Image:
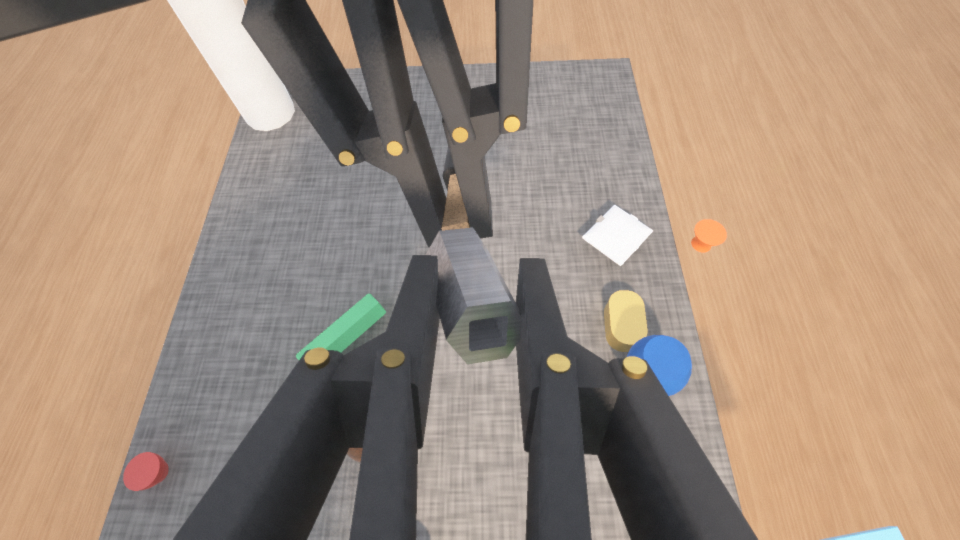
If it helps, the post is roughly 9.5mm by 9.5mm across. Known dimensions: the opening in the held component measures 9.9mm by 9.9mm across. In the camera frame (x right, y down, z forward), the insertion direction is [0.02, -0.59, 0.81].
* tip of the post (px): (458, 235)
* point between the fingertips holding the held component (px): (477, 289)
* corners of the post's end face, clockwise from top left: (441, 227), (467, 221), (474, 244), (449, 249)
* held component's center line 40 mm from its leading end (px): (487, 332)
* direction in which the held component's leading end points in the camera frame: [-0.24, -0.51, 0.82]
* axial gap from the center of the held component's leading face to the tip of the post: 13.2 mm
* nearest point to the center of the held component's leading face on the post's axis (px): (456, 257)
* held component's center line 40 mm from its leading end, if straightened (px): (447, 344)
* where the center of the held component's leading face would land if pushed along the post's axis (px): (458, 232)
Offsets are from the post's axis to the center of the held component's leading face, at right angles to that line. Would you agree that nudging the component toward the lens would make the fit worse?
Yes
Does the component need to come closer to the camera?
No.
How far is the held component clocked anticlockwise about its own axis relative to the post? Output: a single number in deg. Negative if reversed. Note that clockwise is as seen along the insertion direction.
-16
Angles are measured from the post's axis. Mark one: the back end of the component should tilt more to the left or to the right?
left
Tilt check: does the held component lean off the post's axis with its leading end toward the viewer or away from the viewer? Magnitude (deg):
away, 6 degrees
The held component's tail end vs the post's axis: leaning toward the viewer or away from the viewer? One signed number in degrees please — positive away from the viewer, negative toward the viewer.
-6
